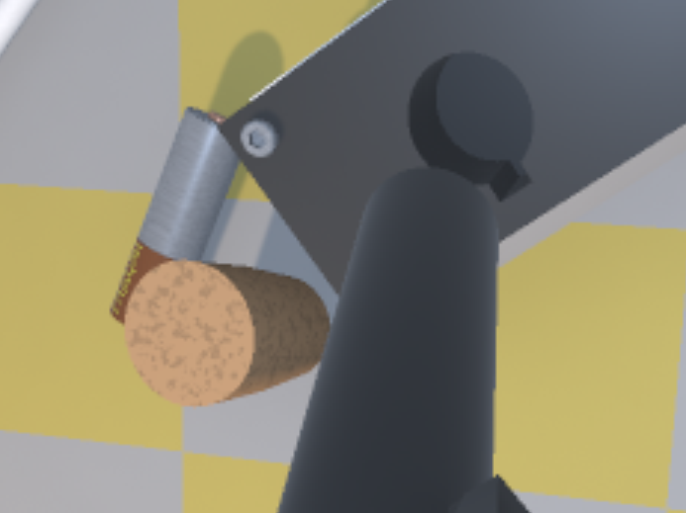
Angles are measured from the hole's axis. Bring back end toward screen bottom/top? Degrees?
Toward screen top, 7°
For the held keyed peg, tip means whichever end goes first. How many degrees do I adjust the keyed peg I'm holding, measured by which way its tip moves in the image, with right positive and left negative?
8°
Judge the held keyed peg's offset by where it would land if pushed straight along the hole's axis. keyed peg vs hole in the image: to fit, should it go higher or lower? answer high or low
high
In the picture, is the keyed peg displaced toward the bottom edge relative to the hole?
Yes
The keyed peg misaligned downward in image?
Yes
